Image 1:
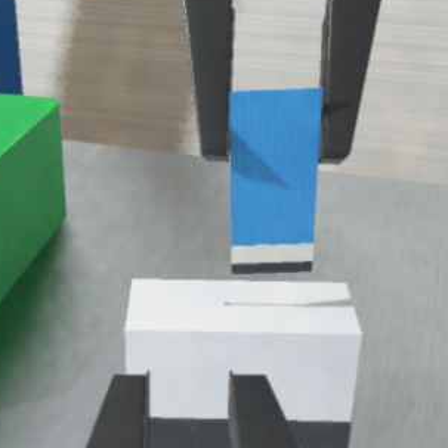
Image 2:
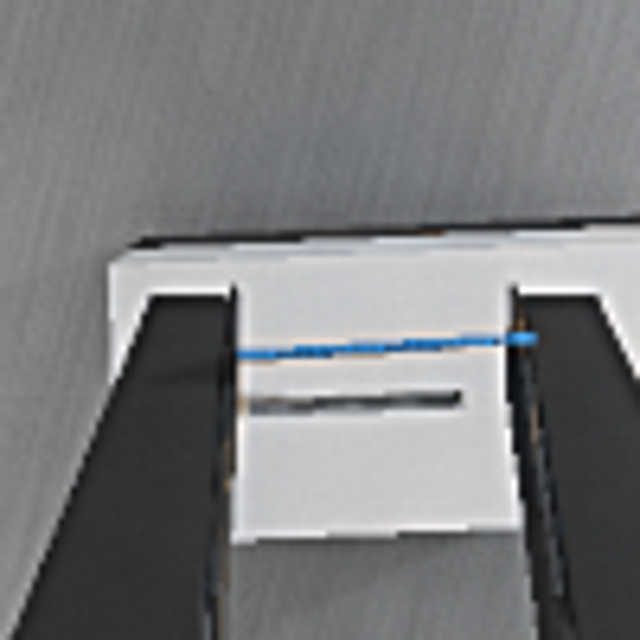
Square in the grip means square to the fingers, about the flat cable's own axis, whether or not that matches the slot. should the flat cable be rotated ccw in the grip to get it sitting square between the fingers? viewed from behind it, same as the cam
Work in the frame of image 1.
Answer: no
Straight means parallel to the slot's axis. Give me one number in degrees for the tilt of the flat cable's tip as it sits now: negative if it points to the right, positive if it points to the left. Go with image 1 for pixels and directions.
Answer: -2°
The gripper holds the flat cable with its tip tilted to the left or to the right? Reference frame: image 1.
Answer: The tip is tilted to the right.
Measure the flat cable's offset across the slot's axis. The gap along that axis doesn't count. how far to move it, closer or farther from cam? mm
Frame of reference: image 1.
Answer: farther, 8.1 mm
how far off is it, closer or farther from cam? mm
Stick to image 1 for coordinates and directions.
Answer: closer, 8.1 mm
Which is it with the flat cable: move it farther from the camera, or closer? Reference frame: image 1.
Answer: Move it farther from the camera, 8.1 mm.
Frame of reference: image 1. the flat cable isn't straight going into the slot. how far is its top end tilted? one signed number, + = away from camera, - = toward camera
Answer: -7°
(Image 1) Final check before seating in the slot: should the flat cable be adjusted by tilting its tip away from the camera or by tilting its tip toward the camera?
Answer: It should be adjusted by tilting its tip 7° toward the camera.
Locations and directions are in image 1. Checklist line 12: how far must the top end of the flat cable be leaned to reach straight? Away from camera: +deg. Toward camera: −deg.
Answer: 7°
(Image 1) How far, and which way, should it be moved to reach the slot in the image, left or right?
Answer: 1.5 mm left
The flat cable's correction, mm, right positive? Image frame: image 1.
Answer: -1.5 mm
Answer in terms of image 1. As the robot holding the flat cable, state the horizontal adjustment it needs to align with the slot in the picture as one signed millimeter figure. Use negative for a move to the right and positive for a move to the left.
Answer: +1.5 mm
